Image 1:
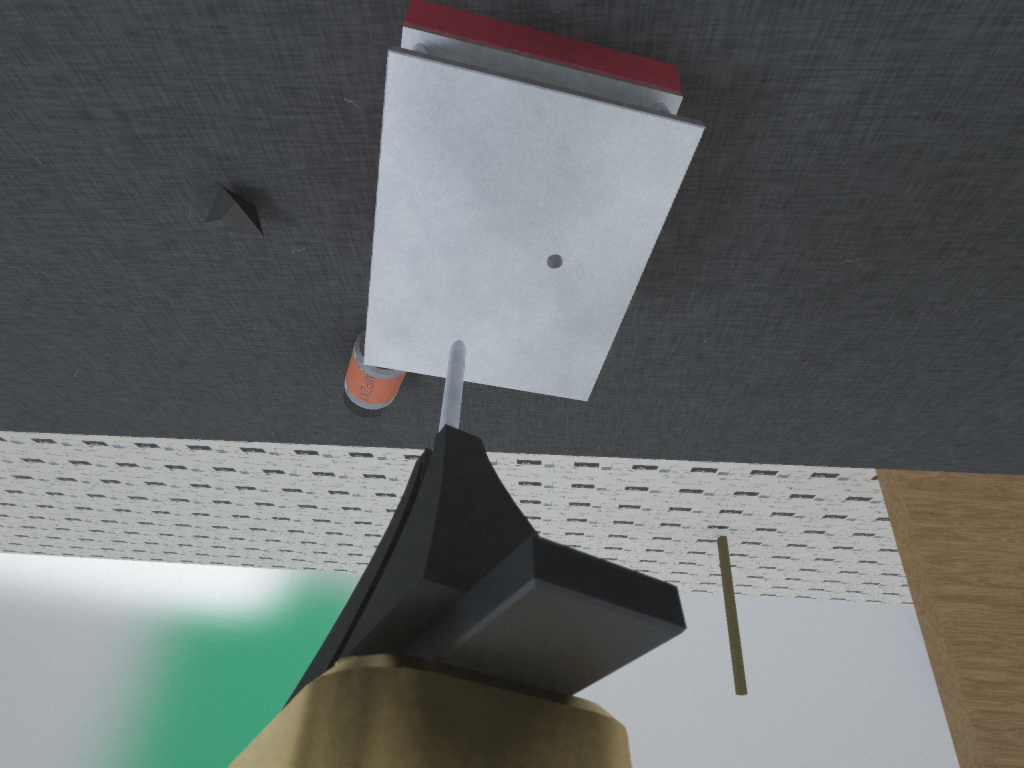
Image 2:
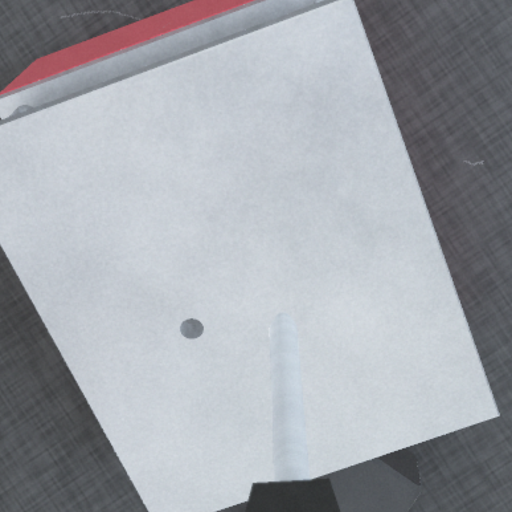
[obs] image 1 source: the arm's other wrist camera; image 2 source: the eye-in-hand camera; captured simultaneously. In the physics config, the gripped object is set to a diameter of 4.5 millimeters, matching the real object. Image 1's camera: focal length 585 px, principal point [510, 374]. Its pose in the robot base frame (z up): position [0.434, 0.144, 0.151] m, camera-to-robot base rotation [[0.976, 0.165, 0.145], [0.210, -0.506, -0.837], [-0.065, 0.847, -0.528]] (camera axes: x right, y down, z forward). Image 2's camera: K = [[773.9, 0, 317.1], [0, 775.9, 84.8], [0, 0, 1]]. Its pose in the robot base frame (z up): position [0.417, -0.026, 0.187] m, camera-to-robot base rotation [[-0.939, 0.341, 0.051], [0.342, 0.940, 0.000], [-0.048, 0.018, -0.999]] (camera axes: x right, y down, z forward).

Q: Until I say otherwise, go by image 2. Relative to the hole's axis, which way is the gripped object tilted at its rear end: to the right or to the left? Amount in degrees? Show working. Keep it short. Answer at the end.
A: Leading end at [282, 318]
30 mm back along its center line: [290, 459]
If it were straight, that would be at [285, 454]
The difference has a component of 5.7 px to the right
At about 7.68 px/mm, that's 5.7 / 7.68 = 0.7 mm
Its rear end leans asin(0.7 / 30) = 1° that way, so its leading end points to the left
So: 1° right
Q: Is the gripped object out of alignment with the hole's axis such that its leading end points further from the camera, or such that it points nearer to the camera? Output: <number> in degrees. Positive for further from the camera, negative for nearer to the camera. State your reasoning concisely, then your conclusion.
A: Leading end at [282, 318]
30 mm back along its center line: [290, 459]
If it were straight, that would be at [285, 454]
The difference has a component of 4.8 px further from the camera
At about 6.32 px/mm, that's 4.8 / 6.32 = 0.8 mm
Its rear end leans asin(0.8 / 30) = 2° that way, so its leading end points nearer to the camera
So: -2
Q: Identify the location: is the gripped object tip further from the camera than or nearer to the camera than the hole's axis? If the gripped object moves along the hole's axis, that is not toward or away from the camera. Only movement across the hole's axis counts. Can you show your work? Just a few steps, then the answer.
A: Image 2: leading end at [282, 318], hole at [191, 328]
Image 1: leading end at [458, 343], hole at [554, 261]
Let g be the gap along the axis, d the offset away from image 2's camera, and s the offset to the right in image 2
s ≈ 16.6 mm
In image 2 it looks -3.4 mm out along the axis: 0.57 g + 0.82 d - 0.07 s = -3.4
In image 1 it looks 18.9 mm out along the axis: 0.51 g - 0.59 d - 0.63 s = 18.9
Solving: g = 30.2 mm, d = -23.7 mm
So: Nearer
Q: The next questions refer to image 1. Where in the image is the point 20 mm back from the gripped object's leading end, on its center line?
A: [453, 390]
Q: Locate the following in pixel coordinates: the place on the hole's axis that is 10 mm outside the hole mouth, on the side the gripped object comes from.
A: [556, 278]
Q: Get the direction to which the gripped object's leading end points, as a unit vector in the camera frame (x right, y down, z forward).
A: [0.00, -0.63, 0.78]
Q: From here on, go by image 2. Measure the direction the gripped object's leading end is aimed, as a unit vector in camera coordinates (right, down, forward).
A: [-0.08, -0.32, 0.94]
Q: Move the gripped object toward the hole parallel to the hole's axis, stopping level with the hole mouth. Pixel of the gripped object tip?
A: [280, 231]
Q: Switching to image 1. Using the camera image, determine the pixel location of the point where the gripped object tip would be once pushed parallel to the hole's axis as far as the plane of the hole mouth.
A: [465, 284]
